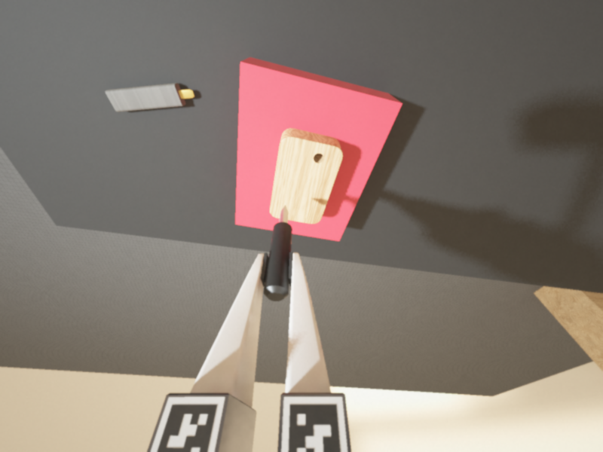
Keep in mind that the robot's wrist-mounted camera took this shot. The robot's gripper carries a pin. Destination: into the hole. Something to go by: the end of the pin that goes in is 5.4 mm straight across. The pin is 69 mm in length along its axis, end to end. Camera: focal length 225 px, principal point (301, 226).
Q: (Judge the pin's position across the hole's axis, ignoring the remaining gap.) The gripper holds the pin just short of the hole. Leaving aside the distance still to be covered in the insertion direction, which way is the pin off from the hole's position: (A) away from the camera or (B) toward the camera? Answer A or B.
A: A

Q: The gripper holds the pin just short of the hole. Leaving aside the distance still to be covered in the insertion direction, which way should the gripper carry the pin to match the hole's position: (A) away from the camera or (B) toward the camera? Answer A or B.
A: B

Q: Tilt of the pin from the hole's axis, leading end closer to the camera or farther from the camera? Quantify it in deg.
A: 0°

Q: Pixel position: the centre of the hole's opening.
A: (318, 158)

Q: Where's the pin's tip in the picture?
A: (285, 205)

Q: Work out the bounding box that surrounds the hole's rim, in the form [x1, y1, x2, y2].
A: [313, 153, 323, 163]

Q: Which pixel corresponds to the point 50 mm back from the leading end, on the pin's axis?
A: (279, 263)

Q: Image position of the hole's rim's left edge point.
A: (313, 158)

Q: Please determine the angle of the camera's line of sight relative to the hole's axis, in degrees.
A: 24°

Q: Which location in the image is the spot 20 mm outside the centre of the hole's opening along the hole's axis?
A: (320, 172)

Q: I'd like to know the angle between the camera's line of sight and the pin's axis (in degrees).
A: 36°

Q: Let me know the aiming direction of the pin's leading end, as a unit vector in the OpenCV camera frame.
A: [0.01, -0.65, 0.76]

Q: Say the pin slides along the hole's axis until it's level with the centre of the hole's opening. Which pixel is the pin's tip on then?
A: (286, 190)

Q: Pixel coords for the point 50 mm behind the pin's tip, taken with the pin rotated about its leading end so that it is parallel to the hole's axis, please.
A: (279, 263)
